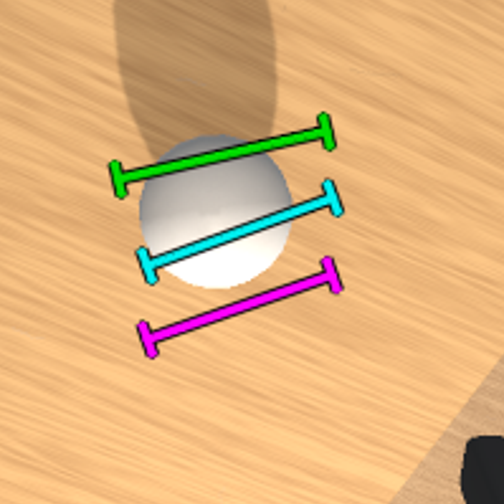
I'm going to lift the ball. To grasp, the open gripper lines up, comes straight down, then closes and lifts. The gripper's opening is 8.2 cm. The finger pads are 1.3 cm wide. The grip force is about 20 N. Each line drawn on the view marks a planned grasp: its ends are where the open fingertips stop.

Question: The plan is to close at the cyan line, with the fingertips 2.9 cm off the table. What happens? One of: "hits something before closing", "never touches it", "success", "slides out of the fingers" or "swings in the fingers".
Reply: success
